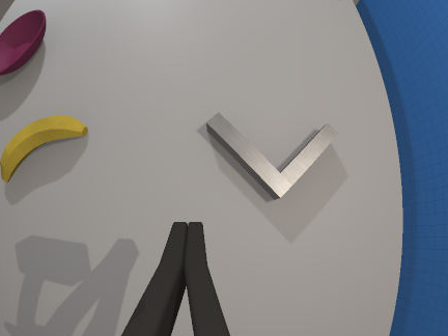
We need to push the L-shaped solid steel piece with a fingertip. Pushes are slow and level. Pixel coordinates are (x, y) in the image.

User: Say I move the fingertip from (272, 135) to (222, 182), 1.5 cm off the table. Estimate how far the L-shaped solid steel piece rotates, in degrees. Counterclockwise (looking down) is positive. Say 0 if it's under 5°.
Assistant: 18
